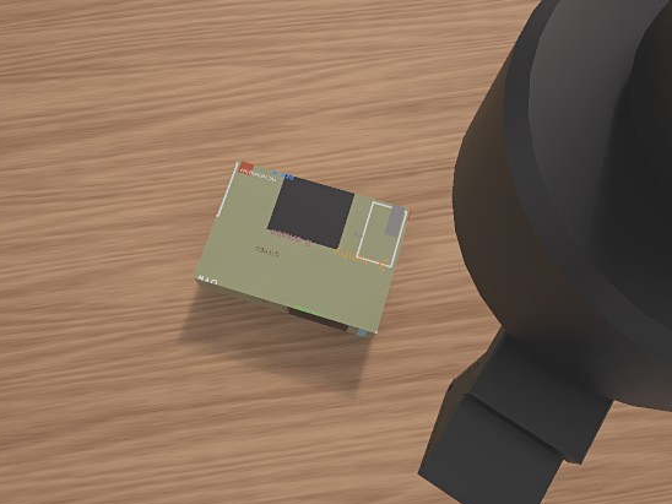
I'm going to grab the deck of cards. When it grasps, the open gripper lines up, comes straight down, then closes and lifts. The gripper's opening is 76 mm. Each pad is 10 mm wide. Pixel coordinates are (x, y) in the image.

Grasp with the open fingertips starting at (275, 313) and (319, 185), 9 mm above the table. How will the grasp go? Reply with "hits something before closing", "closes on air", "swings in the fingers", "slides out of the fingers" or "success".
success
